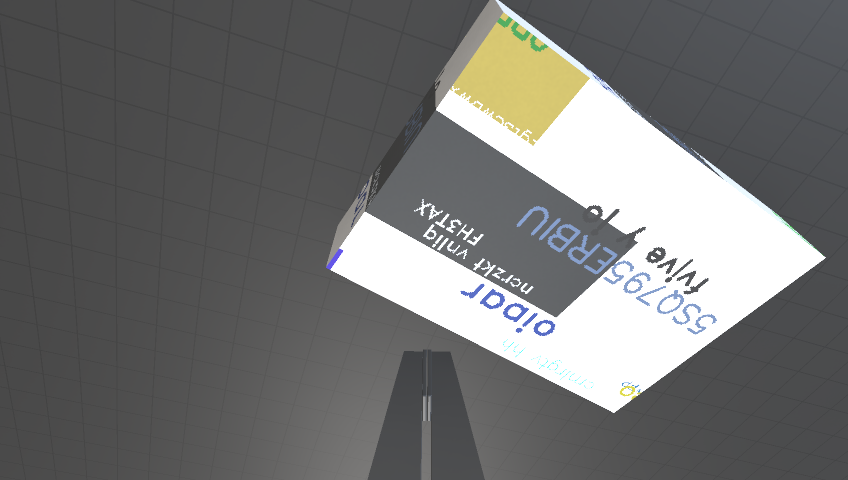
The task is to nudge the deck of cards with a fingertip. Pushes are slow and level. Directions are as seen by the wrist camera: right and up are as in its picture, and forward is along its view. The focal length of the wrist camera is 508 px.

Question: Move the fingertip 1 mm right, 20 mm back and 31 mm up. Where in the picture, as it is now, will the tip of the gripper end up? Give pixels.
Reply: (429, 258)

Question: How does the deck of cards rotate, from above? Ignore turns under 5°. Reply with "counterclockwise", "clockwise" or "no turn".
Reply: clockwise

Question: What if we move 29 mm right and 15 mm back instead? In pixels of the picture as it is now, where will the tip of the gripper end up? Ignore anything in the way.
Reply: (539, 375)

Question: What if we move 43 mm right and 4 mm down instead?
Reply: (574, 375)
